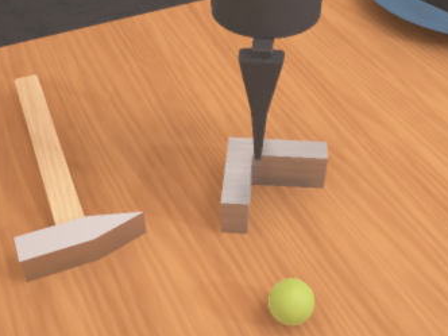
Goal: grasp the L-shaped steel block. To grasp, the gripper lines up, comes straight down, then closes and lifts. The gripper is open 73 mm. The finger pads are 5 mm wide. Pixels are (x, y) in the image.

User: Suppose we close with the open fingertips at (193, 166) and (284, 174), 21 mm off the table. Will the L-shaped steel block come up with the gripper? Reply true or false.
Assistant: true
